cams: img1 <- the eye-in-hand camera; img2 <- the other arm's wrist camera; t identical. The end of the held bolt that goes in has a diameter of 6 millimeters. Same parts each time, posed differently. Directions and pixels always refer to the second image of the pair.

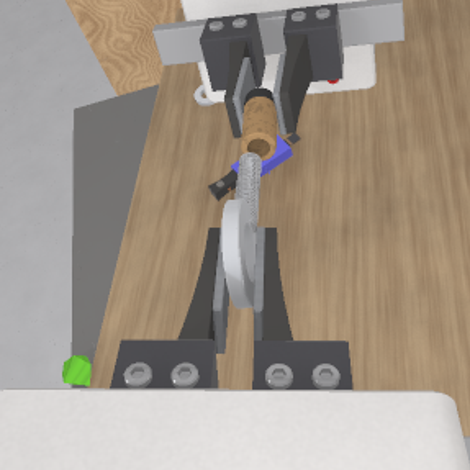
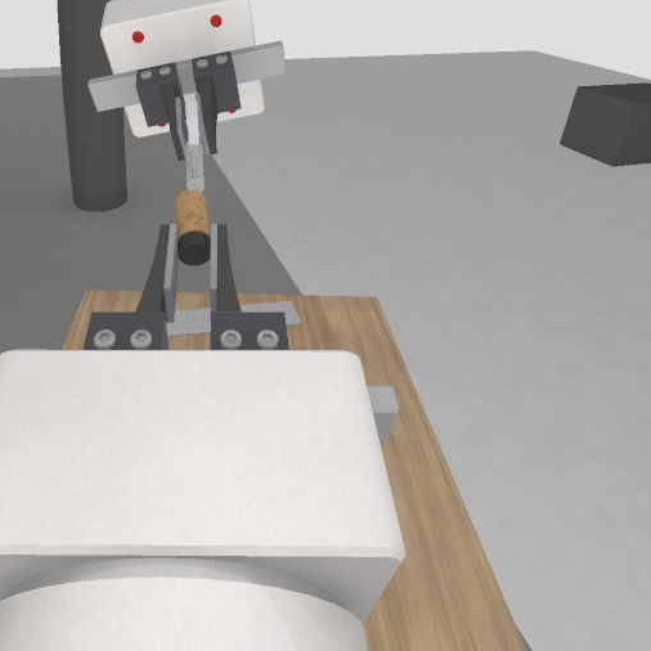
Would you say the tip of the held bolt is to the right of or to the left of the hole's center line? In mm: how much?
Right, 1.9 mm

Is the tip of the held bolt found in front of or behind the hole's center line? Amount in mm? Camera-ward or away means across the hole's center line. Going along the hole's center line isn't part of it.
In front, 0.4 mm
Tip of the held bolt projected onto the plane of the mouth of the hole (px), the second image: [196, 199]

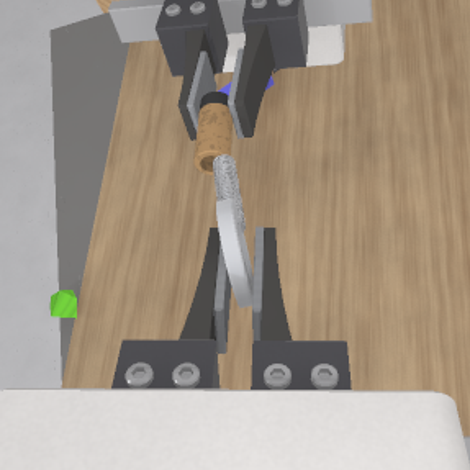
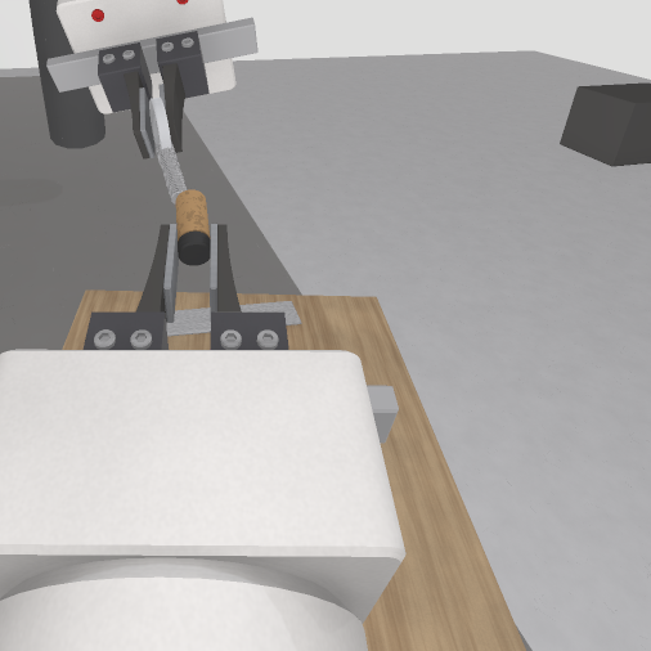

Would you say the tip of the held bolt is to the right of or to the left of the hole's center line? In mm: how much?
Left, 3.3 mm

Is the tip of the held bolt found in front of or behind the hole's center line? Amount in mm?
In front, 0.6 mm
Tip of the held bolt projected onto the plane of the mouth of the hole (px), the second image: [180, 199]
